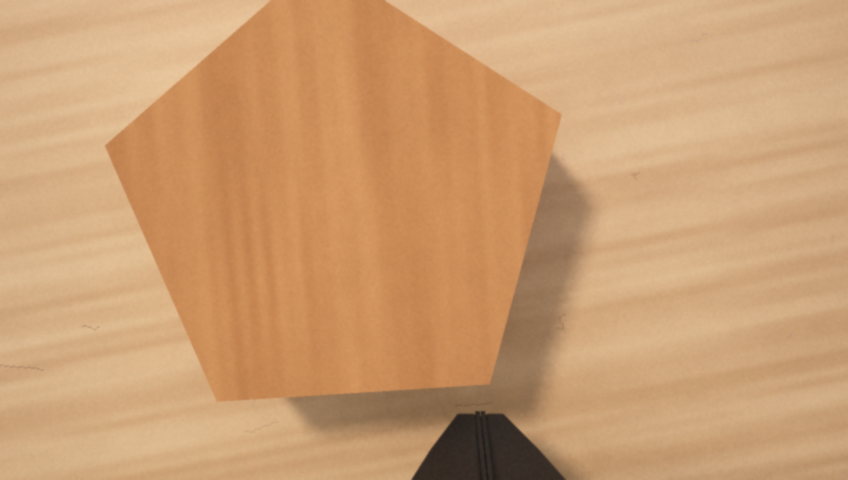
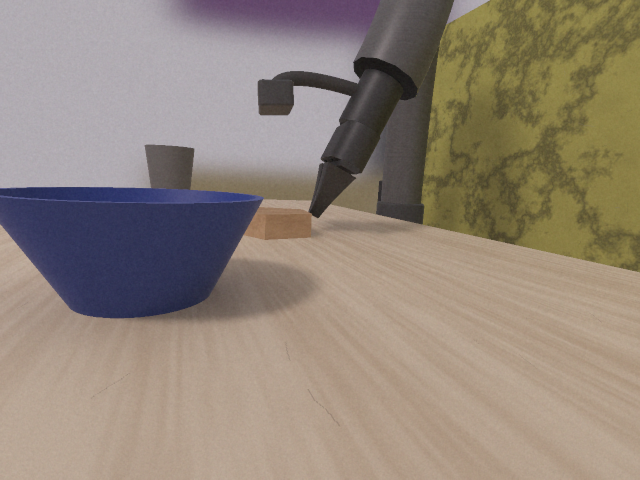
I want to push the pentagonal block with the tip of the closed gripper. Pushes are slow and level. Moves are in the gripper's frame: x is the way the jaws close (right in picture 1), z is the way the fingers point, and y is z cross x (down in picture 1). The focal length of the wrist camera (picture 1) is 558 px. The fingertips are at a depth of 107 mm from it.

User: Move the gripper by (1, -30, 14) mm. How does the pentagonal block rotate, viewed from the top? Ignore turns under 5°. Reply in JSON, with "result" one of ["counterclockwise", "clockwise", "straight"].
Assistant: {"result": "counterclockwise"}
